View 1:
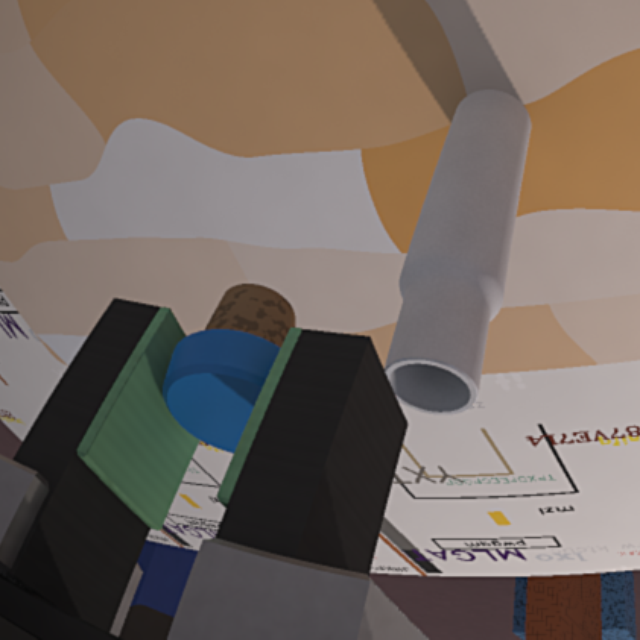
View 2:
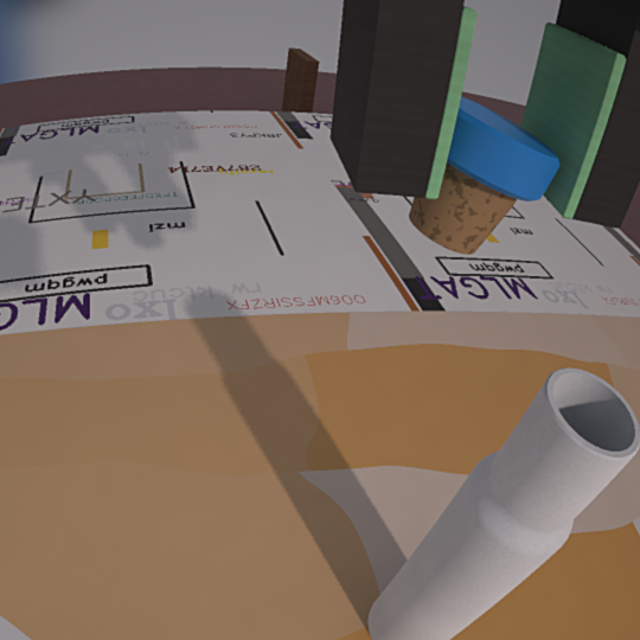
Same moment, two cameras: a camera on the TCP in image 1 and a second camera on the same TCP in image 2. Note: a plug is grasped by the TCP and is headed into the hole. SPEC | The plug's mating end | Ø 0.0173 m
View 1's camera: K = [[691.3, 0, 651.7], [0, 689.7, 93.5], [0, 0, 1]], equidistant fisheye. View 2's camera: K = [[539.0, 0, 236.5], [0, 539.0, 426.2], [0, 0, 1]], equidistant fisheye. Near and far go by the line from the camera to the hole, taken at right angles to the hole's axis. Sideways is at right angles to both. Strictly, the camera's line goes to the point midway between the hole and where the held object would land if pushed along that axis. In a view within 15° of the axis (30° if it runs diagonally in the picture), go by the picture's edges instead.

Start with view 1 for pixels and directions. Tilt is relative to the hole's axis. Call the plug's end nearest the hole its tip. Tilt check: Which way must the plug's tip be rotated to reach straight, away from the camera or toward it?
The tip must be rotated 5° toward the camera.
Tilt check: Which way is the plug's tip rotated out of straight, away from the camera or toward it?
The tip is rotated 5° away from the camera.
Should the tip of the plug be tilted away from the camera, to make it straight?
No
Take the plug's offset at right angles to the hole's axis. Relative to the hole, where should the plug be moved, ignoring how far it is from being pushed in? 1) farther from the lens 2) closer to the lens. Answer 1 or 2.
1
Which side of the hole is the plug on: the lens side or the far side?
the lens side
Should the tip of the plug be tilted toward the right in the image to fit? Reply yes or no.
yes
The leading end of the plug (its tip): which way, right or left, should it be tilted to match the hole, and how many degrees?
Right, 9°
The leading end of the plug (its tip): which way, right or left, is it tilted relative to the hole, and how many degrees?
Left, 9°
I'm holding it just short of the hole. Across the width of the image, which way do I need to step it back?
To the right.
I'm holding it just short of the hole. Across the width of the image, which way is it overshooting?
To the left.
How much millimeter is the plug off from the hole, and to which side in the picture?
36 mm to the left
